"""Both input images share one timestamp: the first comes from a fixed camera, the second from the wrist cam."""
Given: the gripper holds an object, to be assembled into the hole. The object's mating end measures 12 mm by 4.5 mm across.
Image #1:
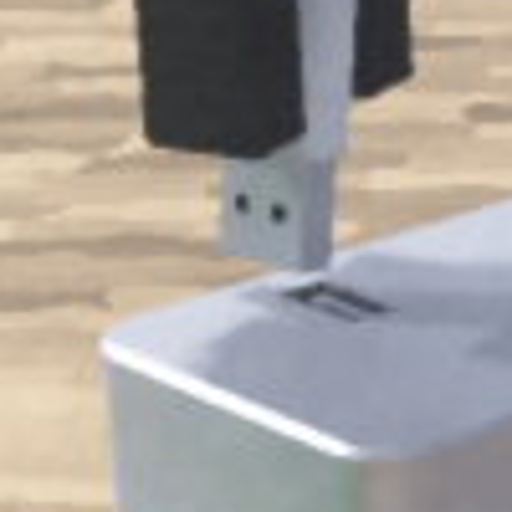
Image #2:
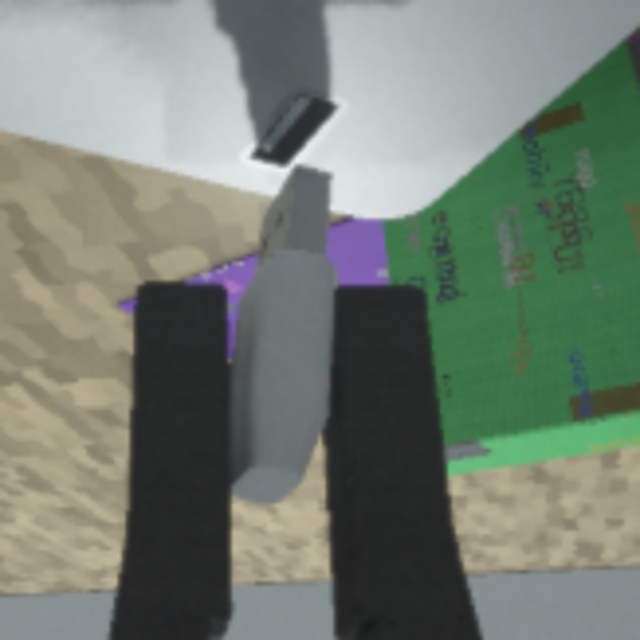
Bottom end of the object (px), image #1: [274, 259]
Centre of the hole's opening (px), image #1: [337, 302]
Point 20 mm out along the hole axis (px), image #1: [323, 115]
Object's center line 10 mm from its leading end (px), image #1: [279, 164]
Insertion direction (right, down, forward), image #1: [0.00, 0.96, 0.28]
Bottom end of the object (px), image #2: [296, 196]
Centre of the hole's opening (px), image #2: [292, 132]
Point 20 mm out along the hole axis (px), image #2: [300, 292]
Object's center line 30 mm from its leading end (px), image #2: [270, 438]
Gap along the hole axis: 4.1 mm
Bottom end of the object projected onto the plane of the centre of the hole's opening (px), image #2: [294, 167]
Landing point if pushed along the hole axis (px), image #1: [276, 297]
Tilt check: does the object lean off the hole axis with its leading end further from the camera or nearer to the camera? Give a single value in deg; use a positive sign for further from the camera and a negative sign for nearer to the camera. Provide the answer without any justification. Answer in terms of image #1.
-4
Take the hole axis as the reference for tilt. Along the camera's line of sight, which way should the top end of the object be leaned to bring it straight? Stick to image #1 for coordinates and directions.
Toward the camera
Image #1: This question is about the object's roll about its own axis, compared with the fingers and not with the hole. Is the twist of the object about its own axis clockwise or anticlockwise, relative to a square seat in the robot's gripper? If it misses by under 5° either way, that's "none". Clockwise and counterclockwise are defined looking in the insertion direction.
Clockwise
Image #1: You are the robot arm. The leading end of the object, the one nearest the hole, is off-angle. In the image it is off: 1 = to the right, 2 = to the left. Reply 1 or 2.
2
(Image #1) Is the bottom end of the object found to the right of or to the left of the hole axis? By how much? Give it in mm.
Left, 5.9 mm
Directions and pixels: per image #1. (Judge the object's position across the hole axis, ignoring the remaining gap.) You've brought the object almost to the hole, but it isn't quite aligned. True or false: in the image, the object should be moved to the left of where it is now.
False
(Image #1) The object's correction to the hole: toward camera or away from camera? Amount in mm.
Toward camera, 2.8 mm.
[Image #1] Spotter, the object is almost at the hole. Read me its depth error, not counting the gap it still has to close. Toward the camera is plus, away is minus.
-2.8 mm
